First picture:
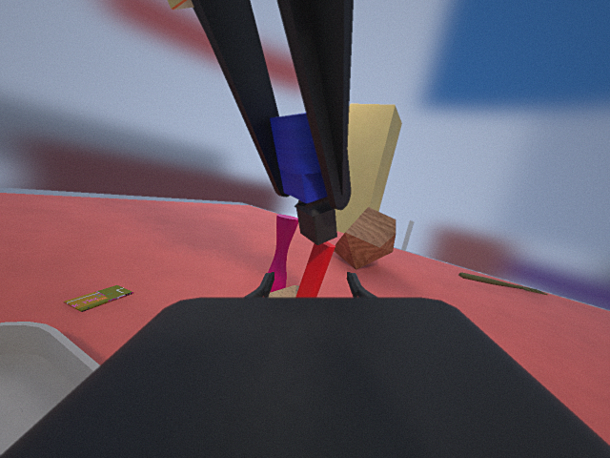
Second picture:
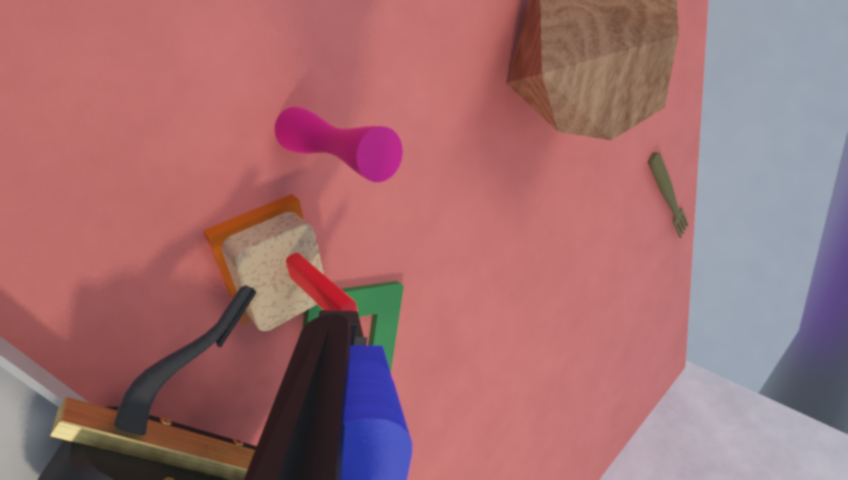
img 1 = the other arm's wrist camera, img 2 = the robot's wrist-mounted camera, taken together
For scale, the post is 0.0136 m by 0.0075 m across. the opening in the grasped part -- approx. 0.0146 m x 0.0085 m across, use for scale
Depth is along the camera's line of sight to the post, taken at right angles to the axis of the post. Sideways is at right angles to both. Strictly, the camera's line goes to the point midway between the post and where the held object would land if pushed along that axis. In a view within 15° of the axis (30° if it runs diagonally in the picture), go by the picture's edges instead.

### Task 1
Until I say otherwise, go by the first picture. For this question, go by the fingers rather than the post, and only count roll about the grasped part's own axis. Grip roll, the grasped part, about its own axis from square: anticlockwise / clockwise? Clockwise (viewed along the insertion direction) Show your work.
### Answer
Across its leading end, its midline runs from [308, 239] to [328, 231]
Square in the fingers, that would run from [310, 240] to [325, 229]
So it's rolled about 19° clockwise
Answer: clockwise
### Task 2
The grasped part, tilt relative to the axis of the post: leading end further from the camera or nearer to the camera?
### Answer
further
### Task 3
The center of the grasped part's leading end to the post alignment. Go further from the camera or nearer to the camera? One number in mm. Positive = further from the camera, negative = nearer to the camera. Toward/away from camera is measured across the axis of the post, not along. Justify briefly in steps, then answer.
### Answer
The first picture: leading end at [318, 235], post at [325, 242]
The second picture: leading end at [336, 333], post at [349, 315]
Let g be the gap along the axis, d the offset away from the first picture's camera, and s the offset to the right in the first picture
s ≈ -5.7 mm
In the first picture it looks 2.8 mm out along the axis: 0.96 g + 0.28 d + 0.01 s = 2.8
In the second picture it looks 8.4 mm across the axis (down is positive): -1.0 d - 0.09 s = 8.4
Solving: g = 5.3 mm, d = -7.9 mm
Answer: +7.9
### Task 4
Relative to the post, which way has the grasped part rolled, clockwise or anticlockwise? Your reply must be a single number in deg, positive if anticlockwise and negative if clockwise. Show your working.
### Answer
Across its leading end, its midline runs from [308, 239] to [328, 231]
Matched to the post, that would run from [310, 240] to [325, 229]
So it's rolled about 19° clockwise
Answer: -19
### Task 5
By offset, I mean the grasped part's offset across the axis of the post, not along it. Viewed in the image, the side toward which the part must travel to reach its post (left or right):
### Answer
Right
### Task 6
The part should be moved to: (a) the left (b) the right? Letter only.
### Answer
b
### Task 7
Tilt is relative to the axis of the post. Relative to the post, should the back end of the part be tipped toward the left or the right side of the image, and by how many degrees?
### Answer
Toward the right side, 23 degrees
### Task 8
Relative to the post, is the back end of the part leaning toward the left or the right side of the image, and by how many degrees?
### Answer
Toward the left side, 23 degrees
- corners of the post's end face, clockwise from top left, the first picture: [314, 238], [320, 237], [336, 246], [330, 247]
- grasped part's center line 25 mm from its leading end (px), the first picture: [313, 195]
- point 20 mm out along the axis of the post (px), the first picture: [335, 213]
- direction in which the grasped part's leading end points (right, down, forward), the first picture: [0.13, 0.88, 0.45]
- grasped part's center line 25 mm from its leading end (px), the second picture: [342, 374]
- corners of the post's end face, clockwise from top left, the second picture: [339, 307], [355, 298], [359, 323], [344, 332]
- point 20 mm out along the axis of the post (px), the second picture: [379, 343]
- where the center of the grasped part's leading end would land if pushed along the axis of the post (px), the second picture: [328, 326]
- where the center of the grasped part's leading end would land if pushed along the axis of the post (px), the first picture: [315, 242]
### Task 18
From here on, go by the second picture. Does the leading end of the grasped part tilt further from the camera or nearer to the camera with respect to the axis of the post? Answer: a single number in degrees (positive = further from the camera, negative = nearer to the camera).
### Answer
+22
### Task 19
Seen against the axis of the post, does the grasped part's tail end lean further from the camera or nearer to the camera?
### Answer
nearer
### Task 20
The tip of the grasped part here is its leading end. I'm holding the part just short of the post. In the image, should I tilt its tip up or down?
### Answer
Down
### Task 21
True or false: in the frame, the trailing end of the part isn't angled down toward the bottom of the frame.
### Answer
False
